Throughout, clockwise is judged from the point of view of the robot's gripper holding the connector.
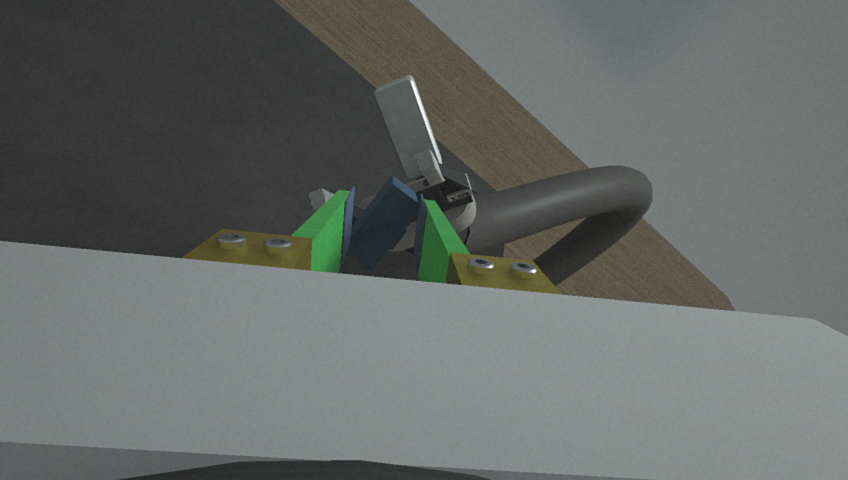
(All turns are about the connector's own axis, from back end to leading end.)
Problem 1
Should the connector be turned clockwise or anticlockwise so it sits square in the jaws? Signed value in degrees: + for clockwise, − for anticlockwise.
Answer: -31

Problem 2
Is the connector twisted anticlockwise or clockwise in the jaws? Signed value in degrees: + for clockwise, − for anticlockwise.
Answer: 31
